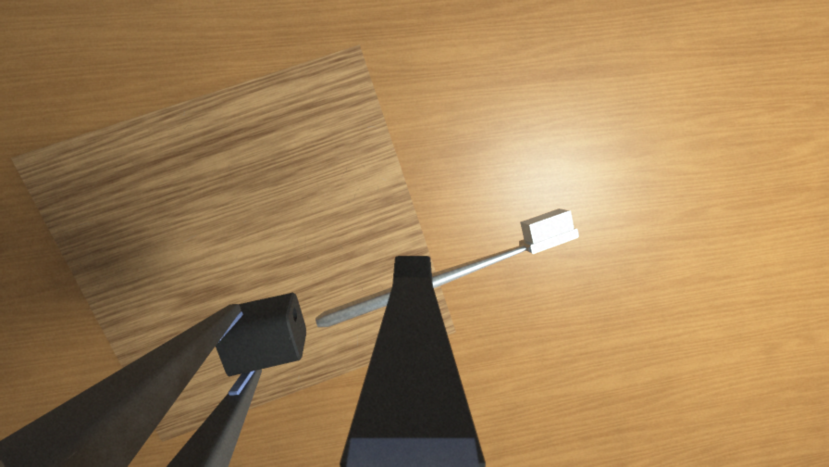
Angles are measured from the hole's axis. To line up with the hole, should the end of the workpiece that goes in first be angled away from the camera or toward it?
away
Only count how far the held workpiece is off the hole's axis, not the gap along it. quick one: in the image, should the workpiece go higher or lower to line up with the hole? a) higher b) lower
a
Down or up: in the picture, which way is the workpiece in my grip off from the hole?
down
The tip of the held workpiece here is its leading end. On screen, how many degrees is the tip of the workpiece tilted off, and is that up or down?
7.3°, down
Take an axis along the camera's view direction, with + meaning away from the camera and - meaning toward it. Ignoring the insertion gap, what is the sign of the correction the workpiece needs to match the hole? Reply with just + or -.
+
